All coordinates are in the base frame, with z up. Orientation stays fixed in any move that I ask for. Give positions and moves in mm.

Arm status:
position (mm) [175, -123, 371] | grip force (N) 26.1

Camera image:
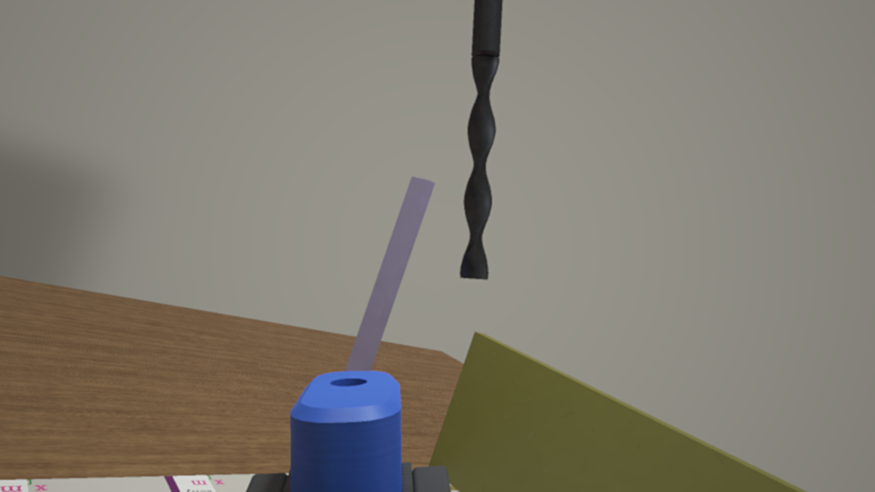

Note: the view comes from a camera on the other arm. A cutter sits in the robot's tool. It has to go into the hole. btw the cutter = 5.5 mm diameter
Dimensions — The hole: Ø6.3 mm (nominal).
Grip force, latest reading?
26.1 N

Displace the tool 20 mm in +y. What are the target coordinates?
[175, -103, 371]
